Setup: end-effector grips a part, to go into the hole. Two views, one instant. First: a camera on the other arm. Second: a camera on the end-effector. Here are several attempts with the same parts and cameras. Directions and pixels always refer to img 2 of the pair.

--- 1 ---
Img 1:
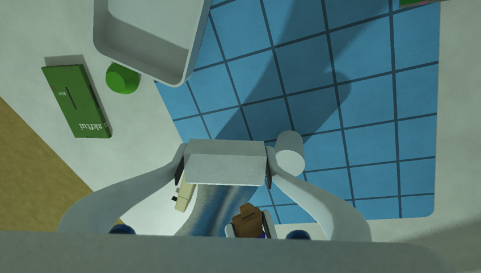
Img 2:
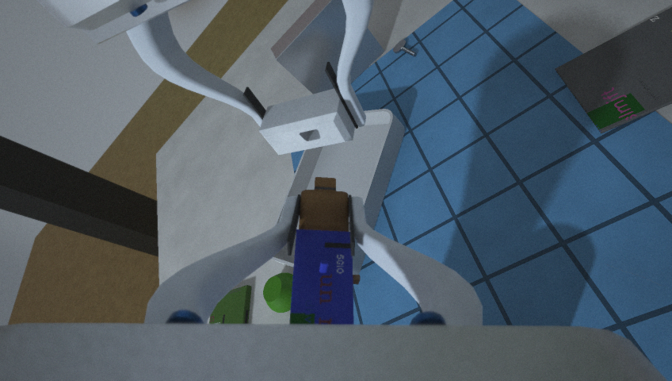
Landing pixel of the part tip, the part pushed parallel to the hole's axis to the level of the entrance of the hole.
(333, 141)
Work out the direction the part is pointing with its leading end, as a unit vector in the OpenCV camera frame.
[0.01, -0.84, 0.55]

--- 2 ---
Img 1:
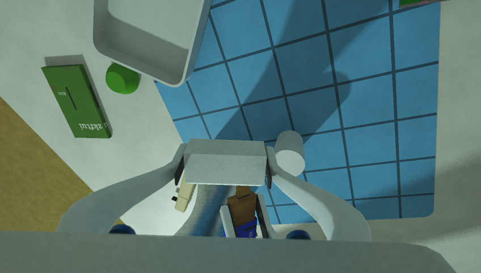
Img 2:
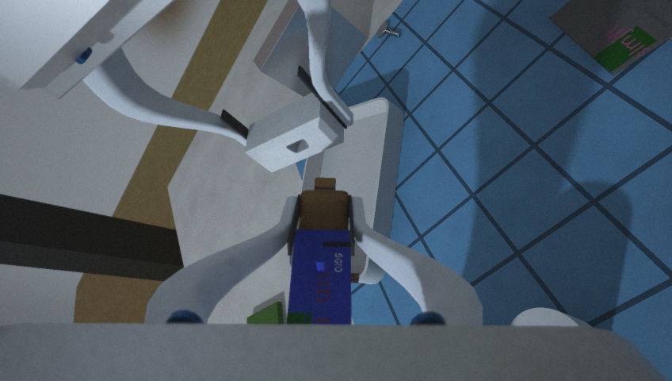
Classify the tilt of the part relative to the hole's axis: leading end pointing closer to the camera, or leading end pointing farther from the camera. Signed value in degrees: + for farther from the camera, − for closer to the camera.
1
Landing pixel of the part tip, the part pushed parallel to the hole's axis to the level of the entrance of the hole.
(326, 157)
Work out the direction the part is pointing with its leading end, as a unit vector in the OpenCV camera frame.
[0.02, -0.82, 0.57]
